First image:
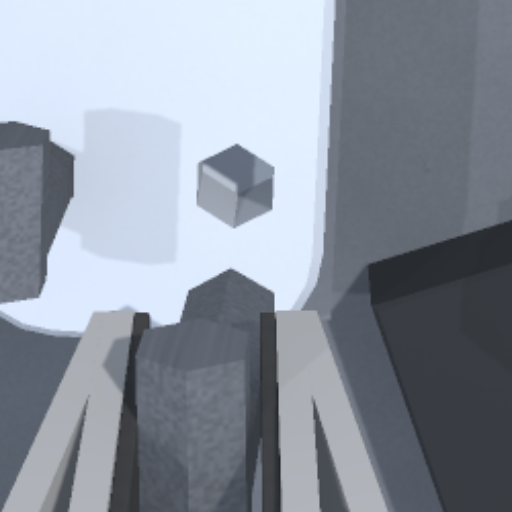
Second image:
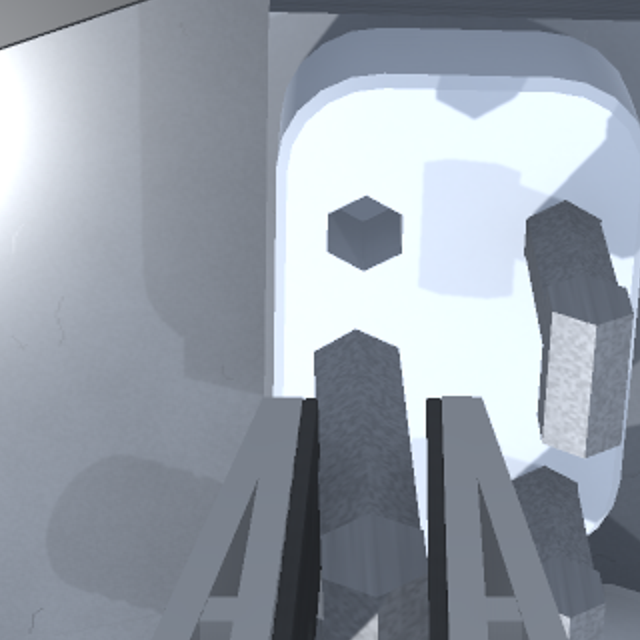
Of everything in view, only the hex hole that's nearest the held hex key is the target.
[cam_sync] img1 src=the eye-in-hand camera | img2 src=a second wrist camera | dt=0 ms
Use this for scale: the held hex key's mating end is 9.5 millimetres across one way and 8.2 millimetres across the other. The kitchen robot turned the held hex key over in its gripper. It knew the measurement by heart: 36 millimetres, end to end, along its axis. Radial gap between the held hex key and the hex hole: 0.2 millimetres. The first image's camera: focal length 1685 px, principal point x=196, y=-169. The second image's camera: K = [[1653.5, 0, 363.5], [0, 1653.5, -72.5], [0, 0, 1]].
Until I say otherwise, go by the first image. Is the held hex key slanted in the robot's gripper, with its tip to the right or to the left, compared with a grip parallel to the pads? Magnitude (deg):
4° right

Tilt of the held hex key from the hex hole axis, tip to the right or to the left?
right

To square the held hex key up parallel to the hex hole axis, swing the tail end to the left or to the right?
right

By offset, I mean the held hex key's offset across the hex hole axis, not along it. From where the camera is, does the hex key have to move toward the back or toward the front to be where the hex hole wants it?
front

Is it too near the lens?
No

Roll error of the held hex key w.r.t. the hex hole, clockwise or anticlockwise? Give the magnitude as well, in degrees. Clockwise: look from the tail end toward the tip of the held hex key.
3° anticlockwise

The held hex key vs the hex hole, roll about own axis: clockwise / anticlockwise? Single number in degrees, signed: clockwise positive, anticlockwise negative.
-3
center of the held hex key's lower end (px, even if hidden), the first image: x=232, y=313
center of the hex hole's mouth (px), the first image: x=235, y=186
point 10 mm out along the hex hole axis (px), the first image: x=231, y=218
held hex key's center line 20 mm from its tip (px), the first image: x=211, y=411
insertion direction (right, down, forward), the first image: [0.07, -0.13, 0.99]
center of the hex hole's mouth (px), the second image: x=364, y=233
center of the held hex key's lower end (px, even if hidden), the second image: x=356, y=367
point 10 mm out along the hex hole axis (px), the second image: x=365, y=280
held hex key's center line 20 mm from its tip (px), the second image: x=367, y=504
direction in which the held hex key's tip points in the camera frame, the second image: [-0.05, -0.34, 0.94]
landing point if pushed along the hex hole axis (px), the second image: x=355, y=216
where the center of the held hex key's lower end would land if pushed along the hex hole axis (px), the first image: x=244, y=205

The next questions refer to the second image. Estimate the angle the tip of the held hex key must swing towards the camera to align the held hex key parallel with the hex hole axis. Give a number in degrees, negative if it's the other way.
0
